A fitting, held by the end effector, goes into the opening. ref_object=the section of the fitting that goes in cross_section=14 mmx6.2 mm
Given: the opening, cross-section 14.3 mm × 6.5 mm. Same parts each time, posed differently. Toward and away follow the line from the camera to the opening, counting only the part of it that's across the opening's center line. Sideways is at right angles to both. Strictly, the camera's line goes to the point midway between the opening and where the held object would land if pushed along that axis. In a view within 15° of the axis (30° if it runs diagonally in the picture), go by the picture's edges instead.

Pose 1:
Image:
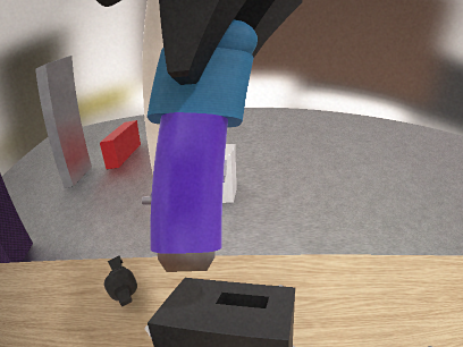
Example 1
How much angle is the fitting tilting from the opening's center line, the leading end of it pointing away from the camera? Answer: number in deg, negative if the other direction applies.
-8
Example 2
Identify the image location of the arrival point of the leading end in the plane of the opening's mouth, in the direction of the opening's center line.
(192, 310)

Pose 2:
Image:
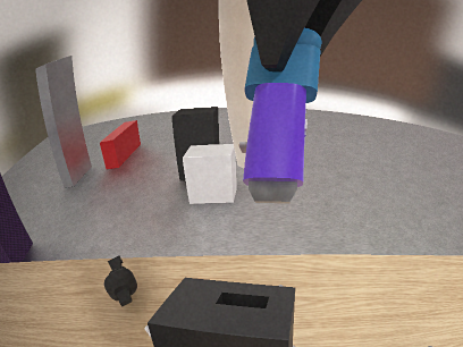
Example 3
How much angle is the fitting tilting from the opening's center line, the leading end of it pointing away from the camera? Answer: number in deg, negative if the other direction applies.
-18
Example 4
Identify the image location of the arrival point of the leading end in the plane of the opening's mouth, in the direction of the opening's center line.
(269, 278)

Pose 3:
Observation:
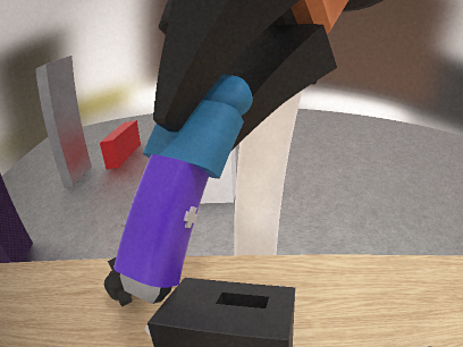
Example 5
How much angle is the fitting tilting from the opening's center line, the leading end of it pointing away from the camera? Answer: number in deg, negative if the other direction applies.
-14
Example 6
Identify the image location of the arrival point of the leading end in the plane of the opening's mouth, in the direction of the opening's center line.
(145, 307)

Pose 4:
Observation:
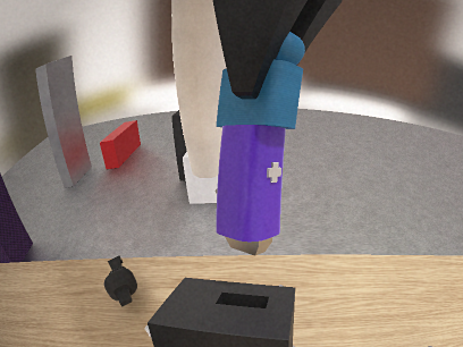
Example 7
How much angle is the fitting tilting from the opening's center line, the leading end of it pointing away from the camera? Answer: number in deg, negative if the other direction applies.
0
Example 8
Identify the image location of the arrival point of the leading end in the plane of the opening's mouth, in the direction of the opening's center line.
(247, 281)

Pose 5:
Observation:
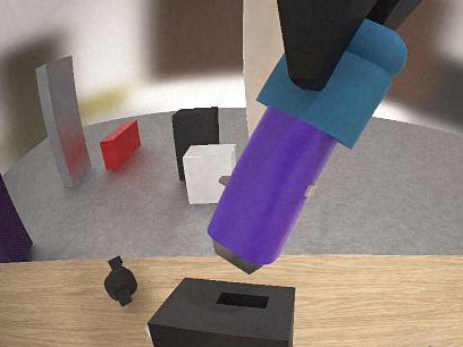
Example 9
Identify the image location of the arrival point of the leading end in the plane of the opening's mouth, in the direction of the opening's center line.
(238, 309)
